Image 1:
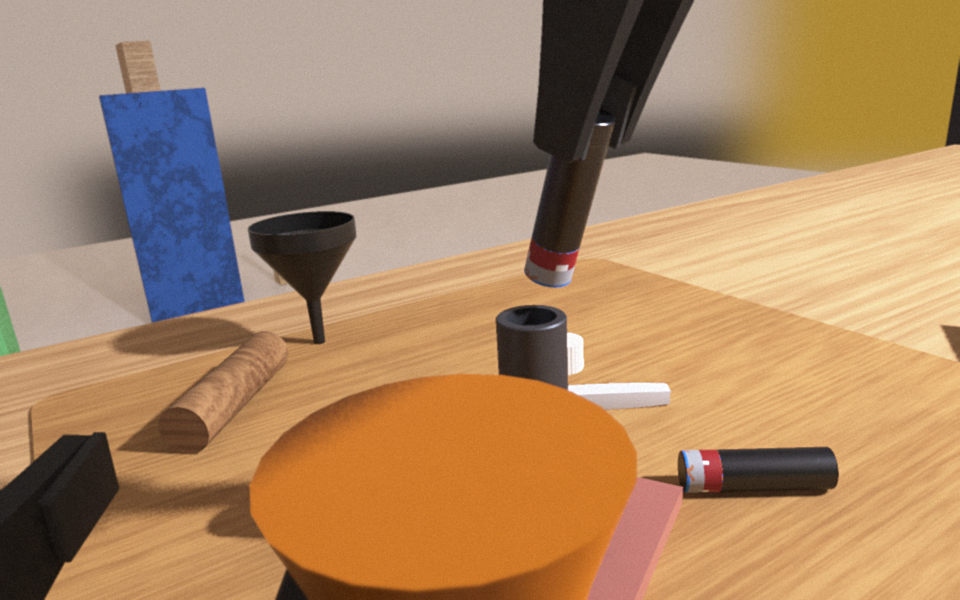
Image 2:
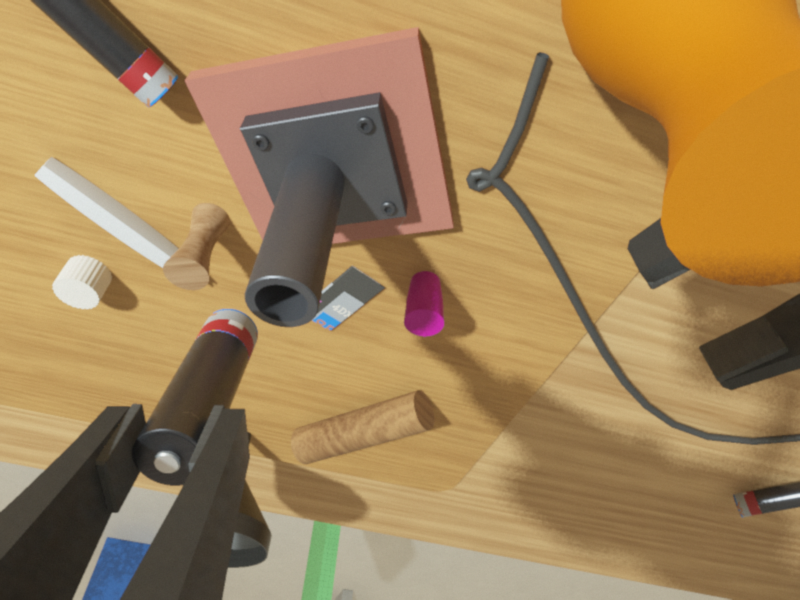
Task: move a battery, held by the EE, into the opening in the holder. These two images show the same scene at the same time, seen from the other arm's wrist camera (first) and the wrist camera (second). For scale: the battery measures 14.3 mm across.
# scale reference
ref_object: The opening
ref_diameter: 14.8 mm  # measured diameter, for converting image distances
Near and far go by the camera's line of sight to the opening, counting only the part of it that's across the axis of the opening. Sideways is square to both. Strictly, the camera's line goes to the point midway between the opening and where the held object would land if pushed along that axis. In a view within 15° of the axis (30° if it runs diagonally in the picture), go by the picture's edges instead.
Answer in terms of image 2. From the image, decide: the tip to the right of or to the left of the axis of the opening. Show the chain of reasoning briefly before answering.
Tip at [231, 331], opening at [281, 303]
Gap along the axis ≈ 8.7 mm
Pushed straight in, it lands at [239, 308]
Its miss has a component of 38.7 px to the left
Scale that way ≈ 3.69 px/mm
Offset = 38.7 / 3.69 = 10.5 mm
Answer: Left
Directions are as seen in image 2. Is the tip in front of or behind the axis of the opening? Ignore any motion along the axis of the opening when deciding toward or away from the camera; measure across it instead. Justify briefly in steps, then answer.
Image 2: tip at [231, 331], opening at [281, 303]
Image 1: tip at [547, 275], opening at [531, 316]
Let g be the gap along the axis, d the offset away from image 2's camera, and s the offset to the right in image 2
s ≈ -10.5 mm
In image 2 it looks 10.6 mm out along the axis: 0.75 g + 0.66 d + 0.03 s = 10.6
In image 1 it looks 5.3 mm across the axis (right is positive): -0.54 d - 0.84 s = 5.3
Solving: g = 8.8 mm, d = 6.5 mm
Answer: Behind
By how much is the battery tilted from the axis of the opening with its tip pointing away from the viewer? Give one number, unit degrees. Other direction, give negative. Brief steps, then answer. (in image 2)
If it were straight, the battery would be seen about 52° from end-on
It's seen about 33° from end-on
Its back end leans 52 - 33 = 19° toward the viewer, so its tip points away from the viewer
Answer: 19
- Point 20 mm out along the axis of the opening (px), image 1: [528, 248]
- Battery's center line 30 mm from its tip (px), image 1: [570, 183]
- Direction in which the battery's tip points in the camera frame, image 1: [-0.15, 0.81, 0.57]
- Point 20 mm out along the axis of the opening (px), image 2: [265, 361]
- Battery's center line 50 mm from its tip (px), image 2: [168, 459]
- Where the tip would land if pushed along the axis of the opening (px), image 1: [548, 302]
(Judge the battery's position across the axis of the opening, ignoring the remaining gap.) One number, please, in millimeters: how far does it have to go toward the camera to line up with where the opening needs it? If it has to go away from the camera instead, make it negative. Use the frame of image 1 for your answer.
+11.3 mm
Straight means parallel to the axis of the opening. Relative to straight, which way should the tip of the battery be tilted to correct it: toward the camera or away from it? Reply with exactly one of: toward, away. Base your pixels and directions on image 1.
toward
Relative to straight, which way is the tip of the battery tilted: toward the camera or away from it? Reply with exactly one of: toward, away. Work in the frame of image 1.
away
